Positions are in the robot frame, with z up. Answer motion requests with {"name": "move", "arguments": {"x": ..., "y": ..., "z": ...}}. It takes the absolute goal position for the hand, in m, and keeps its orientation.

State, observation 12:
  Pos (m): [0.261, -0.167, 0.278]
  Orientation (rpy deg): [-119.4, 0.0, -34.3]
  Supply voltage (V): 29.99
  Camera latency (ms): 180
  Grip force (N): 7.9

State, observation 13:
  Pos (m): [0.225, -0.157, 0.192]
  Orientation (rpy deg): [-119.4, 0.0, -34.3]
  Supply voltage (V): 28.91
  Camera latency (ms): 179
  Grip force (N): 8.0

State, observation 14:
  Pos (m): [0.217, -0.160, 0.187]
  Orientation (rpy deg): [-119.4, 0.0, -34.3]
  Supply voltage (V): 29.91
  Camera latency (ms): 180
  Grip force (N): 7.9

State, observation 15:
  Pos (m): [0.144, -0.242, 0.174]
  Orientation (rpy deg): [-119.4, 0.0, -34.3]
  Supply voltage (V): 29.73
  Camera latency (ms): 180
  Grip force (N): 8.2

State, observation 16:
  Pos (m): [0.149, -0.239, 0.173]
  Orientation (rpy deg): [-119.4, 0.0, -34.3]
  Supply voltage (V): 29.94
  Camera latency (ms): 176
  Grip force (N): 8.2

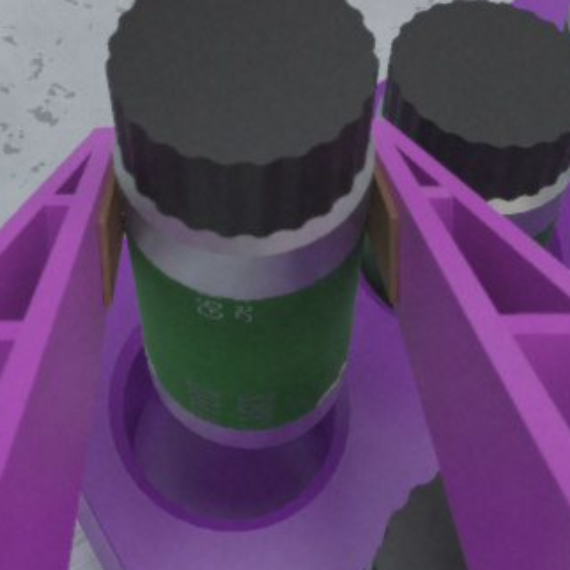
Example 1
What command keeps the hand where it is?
{"name": "move", "arguments": {"x": 0.149, "y": -0.239, "z": 0.173}}
